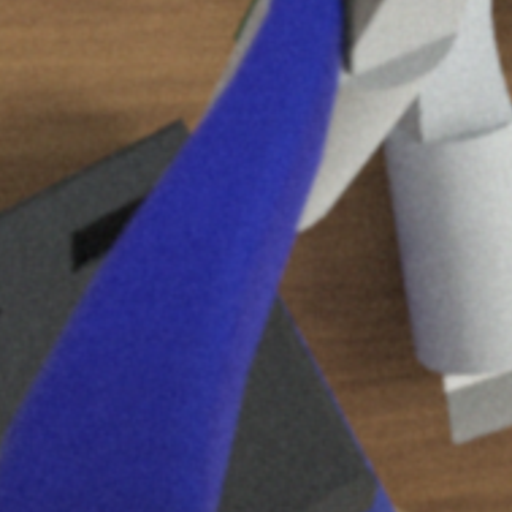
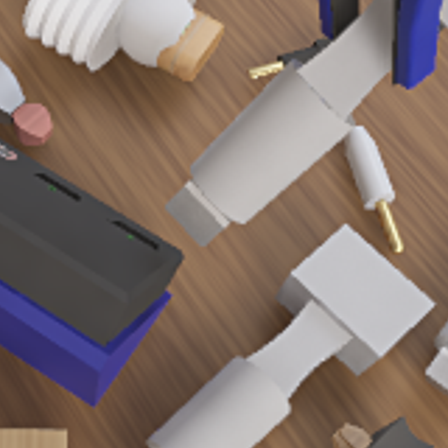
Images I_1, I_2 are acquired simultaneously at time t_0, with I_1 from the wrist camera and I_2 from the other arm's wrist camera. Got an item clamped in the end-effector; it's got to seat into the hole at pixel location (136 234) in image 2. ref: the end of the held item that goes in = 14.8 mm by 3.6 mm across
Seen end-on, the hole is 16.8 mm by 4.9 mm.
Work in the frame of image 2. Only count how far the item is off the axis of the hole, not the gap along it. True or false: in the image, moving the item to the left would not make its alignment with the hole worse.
True
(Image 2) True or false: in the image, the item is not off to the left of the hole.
True
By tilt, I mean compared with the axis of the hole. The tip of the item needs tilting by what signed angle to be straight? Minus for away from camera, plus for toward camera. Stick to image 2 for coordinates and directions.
+7°
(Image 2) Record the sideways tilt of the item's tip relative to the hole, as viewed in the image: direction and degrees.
Left, 16°
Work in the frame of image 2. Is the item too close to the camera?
Yes.
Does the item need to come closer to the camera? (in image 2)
No.
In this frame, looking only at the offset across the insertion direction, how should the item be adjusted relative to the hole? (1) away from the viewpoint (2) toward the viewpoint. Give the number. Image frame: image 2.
1
